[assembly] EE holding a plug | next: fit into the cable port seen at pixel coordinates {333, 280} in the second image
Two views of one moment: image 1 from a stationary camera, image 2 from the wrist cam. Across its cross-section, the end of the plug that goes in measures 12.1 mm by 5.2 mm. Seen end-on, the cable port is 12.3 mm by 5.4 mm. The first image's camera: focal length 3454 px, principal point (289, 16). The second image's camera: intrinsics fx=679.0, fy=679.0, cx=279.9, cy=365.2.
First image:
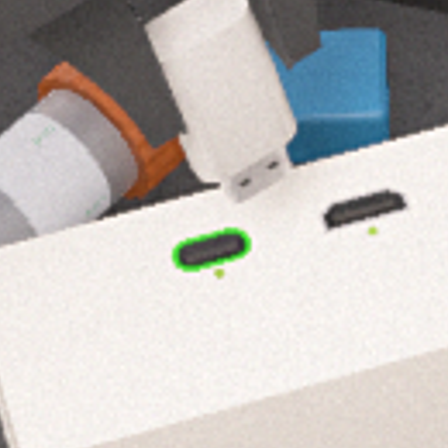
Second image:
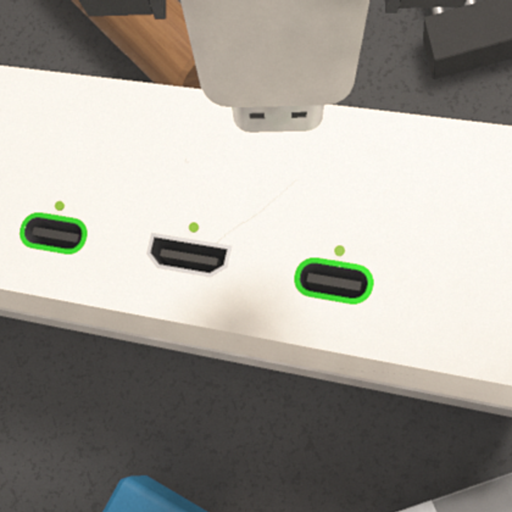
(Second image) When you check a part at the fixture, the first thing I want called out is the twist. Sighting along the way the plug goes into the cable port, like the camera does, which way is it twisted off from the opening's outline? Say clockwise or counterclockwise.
counterclockwise

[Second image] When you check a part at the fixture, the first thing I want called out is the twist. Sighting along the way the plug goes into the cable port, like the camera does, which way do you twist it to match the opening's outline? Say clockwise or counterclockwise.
clockwise

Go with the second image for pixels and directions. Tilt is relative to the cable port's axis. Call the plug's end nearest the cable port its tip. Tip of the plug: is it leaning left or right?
Left.

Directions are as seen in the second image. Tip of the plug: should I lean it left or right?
Right.

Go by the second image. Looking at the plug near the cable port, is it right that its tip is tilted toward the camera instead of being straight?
No

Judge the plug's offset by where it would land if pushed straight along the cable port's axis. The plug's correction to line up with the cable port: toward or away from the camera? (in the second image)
Toward

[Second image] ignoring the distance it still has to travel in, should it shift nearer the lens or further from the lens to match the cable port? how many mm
nearer the lens, 14.8 mm
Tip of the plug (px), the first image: (257, 179)
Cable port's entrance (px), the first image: (211, 249)
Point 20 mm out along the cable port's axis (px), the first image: (201, 180)
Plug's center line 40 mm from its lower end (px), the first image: (200, 38)
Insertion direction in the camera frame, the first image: [0.06, 0.64, 0.76]
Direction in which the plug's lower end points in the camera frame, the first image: [0.22, 0.59, 0.78]
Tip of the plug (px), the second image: (278, 114)
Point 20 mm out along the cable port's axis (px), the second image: (321, 245)
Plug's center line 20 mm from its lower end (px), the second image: (276, 22)
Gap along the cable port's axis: 33.1 mm
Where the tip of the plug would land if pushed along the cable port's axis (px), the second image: (309, 205)
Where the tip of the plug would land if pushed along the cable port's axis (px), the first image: (271, 296)

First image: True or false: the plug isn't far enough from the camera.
True

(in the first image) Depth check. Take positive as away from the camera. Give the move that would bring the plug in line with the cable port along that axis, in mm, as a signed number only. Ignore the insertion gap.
+11.6
